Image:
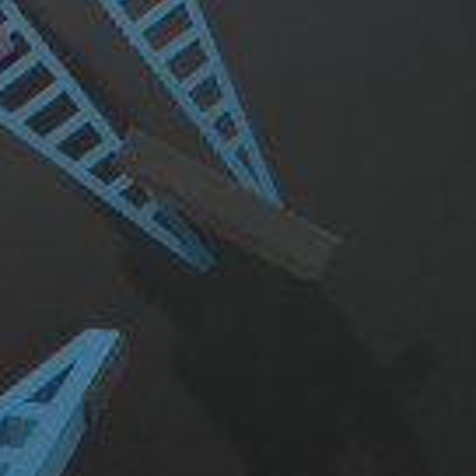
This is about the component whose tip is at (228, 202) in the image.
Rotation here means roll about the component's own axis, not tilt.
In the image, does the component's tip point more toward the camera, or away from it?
toward

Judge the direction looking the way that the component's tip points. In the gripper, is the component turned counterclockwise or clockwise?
clockwise

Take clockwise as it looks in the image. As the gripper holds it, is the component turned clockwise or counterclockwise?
counterclockwise

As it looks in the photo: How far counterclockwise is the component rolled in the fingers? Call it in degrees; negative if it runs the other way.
24
